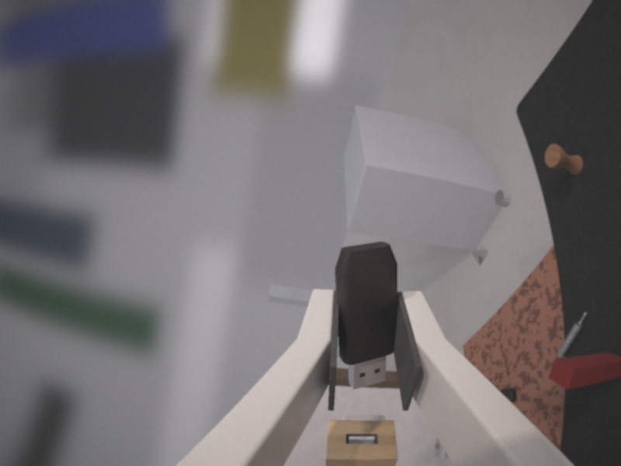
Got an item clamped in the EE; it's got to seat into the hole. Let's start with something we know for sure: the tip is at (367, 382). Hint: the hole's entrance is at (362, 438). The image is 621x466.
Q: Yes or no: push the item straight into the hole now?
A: No. Tilt the item's back end 6 deg right and 8 deg towards the camera, pivoting on its tip. Roll it 21 deg clockwise, as seen from its back end. Move the item 2 mm right and 8 mm towards the camera. Then slide it straight in.
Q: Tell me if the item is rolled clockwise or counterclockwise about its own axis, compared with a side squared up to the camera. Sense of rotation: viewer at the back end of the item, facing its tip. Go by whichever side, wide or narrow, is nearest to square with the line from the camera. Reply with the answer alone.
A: Counterclockwise
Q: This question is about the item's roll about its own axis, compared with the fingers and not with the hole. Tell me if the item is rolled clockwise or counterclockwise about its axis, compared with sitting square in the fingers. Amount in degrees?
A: Counterclockwise, 20 deg
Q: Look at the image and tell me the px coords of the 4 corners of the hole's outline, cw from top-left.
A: (345, 433), (377, 433), (378, 443), (345, 443)
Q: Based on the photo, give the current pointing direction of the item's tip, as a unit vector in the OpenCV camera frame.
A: [0.08, 0.97, 0.21]
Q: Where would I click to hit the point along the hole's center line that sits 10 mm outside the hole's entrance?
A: (364, 424)
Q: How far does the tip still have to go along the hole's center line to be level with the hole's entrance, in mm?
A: 24 mm
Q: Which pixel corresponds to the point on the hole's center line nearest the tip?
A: (369, 401)
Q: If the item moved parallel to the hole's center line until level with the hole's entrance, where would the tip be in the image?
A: (360, 421)
